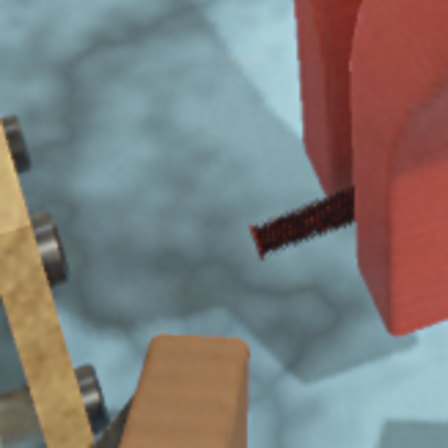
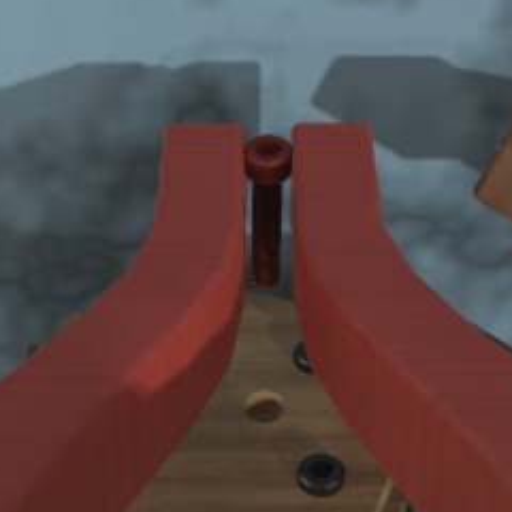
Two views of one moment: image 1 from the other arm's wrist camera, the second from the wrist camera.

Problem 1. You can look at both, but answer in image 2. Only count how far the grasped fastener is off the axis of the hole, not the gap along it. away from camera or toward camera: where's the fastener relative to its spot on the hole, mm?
away from camera, 3.3 mm
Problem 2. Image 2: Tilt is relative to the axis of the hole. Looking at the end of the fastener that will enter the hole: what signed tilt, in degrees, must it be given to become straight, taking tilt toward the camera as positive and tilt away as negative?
5°
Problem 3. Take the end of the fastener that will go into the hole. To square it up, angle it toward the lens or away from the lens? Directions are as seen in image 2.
Toward the lens
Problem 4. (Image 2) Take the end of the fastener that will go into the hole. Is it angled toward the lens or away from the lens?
Away from the lens
